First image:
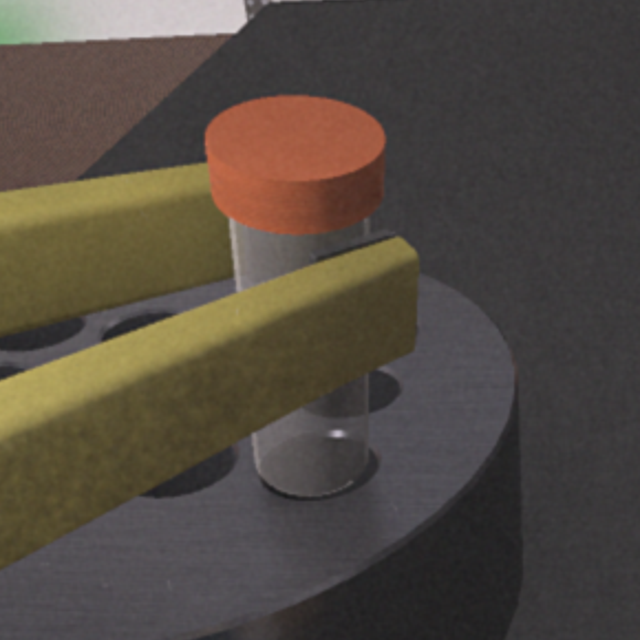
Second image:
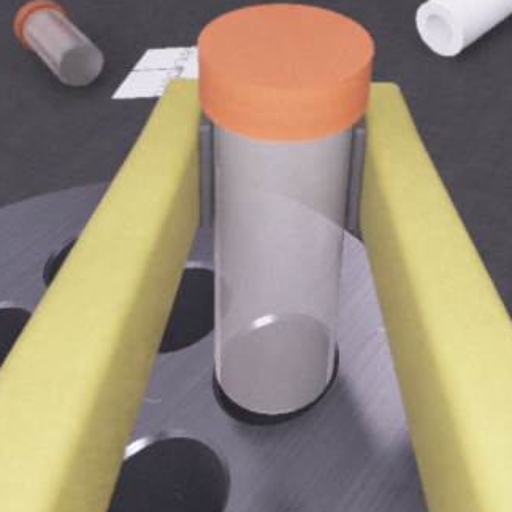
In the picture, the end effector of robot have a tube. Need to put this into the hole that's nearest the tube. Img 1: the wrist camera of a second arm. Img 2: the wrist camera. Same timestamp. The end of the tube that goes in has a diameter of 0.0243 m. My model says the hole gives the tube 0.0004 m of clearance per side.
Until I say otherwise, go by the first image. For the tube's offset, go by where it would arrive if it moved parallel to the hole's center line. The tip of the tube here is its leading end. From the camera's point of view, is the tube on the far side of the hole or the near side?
The near side
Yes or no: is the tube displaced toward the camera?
Yes
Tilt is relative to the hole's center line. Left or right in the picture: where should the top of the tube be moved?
Left
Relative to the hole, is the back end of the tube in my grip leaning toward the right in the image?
Yes
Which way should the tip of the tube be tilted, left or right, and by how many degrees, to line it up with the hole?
Right, 4.7 degrees
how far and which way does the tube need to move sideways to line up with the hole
1.5 mm right
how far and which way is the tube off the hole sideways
1.5 mm left
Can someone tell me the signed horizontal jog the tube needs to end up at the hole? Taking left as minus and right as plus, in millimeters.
+1.5 mm
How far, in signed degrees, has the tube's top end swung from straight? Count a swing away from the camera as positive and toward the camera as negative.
-11.9°
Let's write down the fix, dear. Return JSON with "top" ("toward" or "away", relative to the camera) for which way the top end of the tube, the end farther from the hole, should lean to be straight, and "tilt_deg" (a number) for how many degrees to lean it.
{"top": "away", "tilt_deg": 11.9}
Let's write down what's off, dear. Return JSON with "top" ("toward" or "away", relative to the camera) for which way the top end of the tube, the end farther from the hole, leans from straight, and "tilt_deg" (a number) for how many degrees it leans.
{"top": "toward", "tilt_deg": 11.9}
